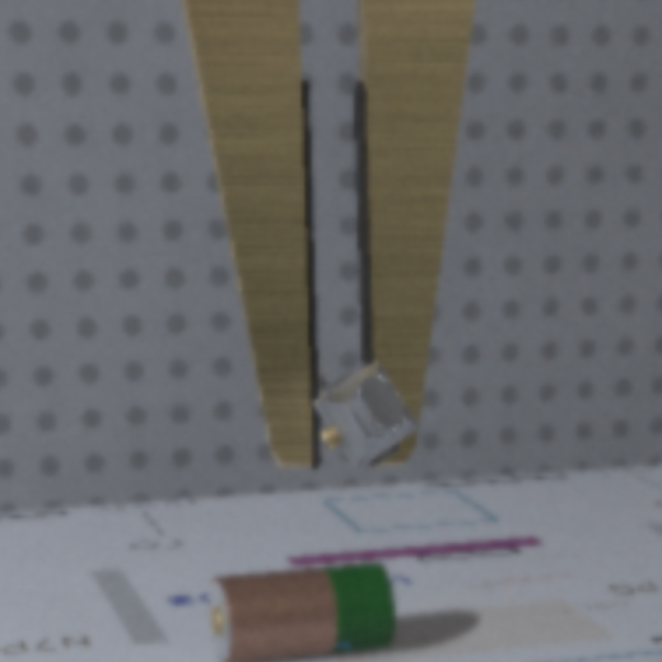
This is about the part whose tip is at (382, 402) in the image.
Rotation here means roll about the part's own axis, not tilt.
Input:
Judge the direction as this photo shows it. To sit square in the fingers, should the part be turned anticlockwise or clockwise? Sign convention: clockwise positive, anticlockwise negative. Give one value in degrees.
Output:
31.7
